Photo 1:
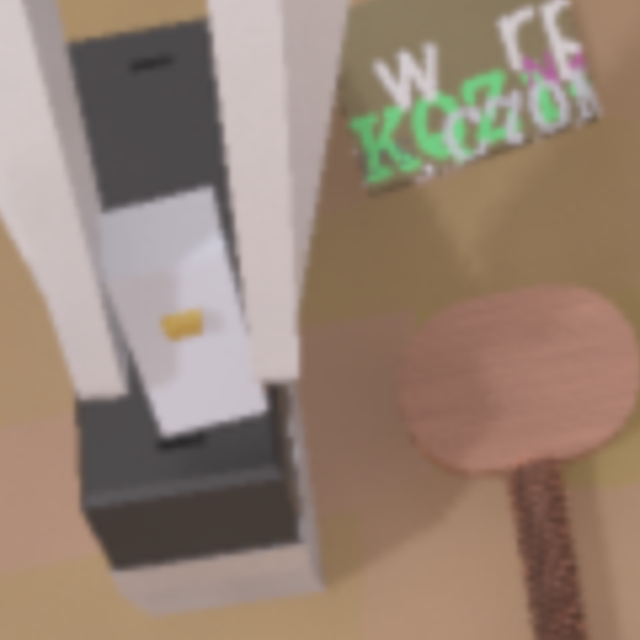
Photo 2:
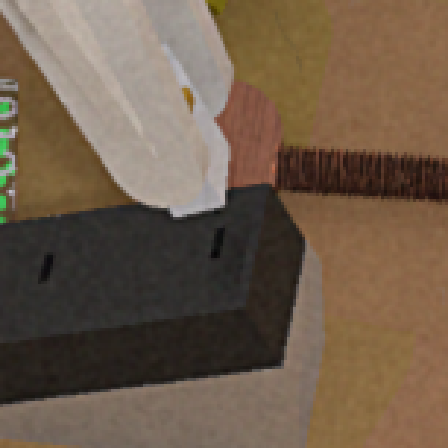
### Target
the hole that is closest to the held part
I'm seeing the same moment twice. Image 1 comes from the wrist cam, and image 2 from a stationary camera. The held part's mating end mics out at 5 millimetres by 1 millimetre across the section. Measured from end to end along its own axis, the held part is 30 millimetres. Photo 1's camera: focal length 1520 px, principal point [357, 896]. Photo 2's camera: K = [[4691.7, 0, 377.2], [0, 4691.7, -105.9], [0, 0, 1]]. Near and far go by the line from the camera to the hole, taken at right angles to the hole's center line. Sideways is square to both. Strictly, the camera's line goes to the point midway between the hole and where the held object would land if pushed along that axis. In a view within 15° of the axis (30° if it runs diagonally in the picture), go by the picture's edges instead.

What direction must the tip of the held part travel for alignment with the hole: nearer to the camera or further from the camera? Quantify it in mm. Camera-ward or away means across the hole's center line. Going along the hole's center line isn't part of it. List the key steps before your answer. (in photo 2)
Photo 2: tip at [218, 207], hole at [217, 242]
Photo 1: tip at [220, 425], hole at [181, 441]
Let g be the gap along the axis, d the offset away from photo 2's camera, and s the offset to the right in photo 2
s ≈ 2.9 mm
In photo 2 it looks 4.3 mm out along the axis: 0.73 g + 0.68 d = 4.3
In photo 1 it looks 4.7 mm across the axis (right is positive): 0.94 d + 0.34 s = 4.7
Solving: g = 2.2 mm, d = 4.0 mm
So: nearer, 4.0 mm
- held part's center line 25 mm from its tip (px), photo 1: [170, 269]
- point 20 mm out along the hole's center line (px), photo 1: [138, 325]
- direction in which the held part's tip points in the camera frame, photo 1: [0.11, 0.31, 0.95]
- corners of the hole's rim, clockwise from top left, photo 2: [215, 228], [225, 227], [219, 257], [209, 258]
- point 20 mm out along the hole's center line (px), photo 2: [162, 156]
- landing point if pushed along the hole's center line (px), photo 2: [224, 216]
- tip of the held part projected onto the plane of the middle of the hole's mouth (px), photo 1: [224, 437]
